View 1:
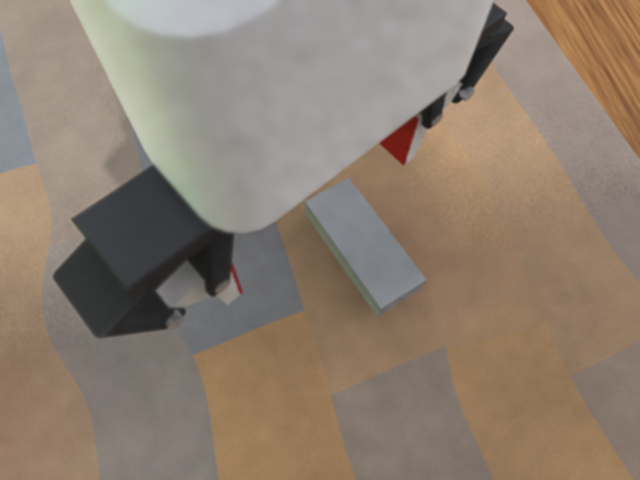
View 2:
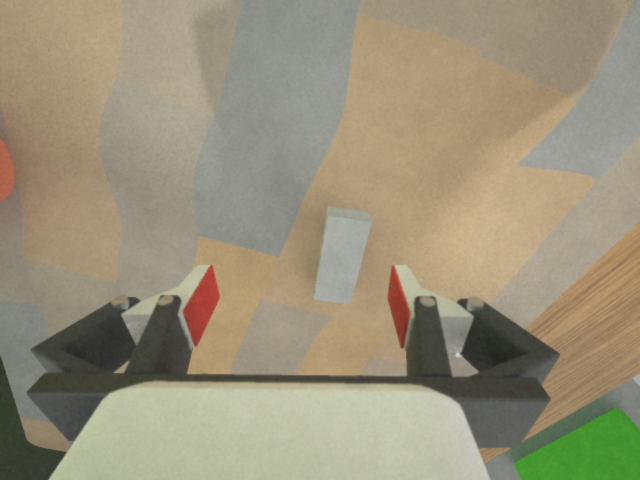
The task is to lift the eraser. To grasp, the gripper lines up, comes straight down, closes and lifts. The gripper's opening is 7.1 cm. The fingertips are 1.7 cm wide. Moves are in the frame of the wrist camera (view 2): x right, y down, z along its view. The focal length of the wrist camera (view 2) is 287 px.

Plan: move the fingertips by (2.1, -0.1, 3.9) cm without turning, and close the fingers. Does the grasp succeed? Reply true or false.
true

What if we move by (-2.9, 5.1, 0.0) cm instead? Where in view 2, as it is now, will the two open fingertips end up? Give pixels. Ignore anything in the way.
(147, 404) and (319, 407)

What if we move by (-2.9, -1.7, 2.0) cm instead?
(171, 239) and (318, 239)

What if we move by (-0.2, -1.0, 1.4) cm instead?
(223, 254) and (377, 254)

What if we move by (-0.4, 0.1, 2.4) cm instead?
(226, 276) and (369, 276)

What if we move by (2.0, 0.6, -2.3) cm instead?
(252, 307) and (466, 308)
